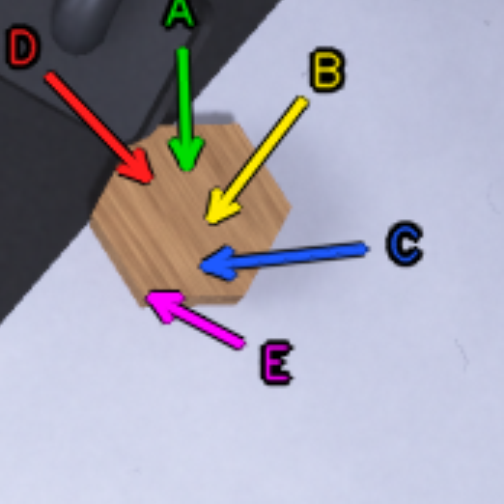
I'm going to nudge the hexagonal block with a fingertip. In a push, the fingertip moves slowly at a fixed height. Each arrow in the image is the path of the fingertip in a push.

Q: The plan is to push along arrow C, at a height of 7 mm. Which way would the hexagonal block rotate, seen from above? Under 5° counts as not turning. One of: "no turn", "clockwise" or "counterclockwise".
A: clockwise
